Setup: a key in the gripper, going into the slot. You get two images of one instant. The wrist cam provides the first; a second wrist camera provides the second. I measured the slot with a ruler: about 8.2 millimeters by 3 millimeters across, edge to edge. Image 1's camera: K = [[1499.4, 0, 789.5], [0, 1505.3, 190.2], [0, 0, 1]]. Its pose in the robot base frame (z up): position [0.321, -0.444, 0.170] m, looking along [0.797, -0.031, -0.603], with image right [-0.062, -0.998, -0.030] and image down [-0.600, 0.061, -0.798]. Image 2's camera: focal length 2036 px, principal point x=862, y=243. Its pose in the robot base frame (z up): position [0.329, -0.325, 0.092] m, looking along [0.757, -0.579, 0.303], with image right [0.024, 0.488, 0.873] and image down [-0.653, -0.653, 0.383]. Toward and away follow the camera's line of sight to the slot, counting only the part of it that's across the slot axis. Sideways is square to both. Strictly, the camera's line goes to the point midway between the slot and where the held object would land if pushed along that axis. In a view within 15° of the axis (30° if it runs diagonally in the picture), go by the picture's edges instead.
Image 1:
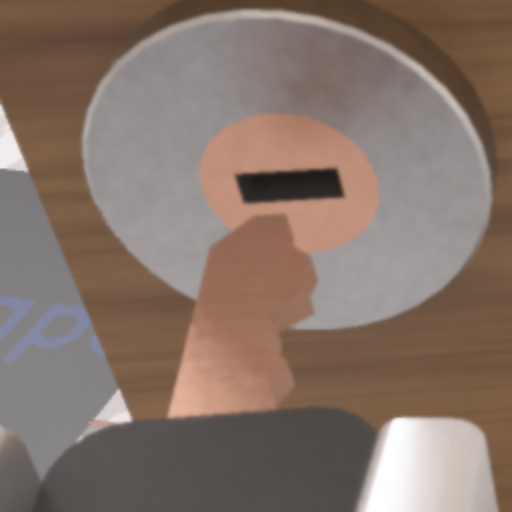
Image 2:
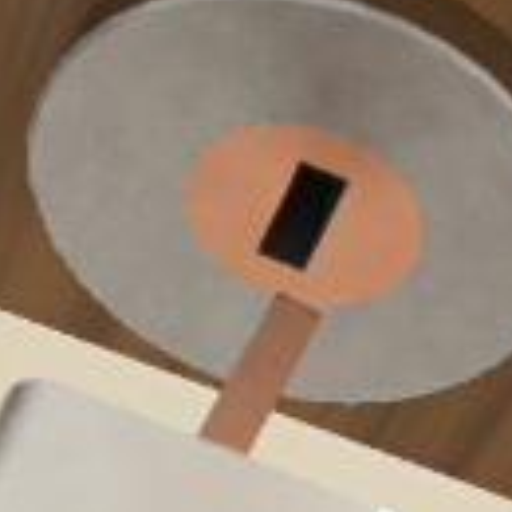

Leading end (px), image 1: x=274, y=227
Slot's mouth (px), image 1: x=290, y=185
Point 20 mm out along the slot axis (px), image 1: x=231, y=359
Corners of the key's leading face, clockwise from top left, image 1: x=254, y=215, x=286, y=213, x=294, y=238, x=262, y=240
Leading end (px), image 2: x=292, y=314
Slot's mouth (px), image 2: x=302, y=216
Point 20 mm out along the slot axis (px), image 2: x=211, y=469
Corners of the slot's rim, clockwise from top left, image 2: x=300, y=159, x=351, y=180, x=304, y=271, x=255, y=252
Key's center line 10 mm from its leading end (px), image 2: x=224, y=439
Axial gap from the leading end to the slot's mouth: 7.1 mm
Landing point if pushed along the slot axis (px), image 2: x=321, y=232
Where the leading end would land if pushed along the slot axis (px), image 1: x=293, y=171
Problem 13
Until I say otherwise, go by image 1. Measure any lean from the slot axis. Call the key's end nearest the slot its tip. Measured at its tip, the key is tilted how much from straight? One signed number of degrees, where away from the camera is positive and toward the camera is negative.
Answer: -5.0°
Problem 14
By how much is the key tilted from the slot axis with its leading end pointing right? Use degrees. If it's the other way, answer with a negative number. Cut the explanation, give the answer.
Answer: -5.0
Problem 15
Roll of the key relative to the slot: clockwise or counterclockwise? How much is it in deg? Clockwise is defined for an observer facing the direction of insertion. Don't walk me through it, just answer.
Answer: Clockwise, 1.7 degrees
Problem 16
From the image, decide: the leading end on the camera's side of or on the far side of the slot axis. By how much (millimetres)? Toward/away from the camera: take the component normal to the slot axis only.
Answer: Camera's side, 1.5 mm
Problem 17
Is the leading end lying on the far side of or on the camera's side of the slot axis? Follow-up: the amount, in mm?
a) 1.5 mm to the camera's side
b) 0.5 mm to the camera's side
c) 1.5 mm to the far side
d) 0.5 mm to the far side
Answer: a
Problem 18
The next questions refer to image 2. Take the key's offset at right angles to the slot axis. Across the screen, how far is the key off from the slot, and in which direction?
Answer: 1.3 mm to the right
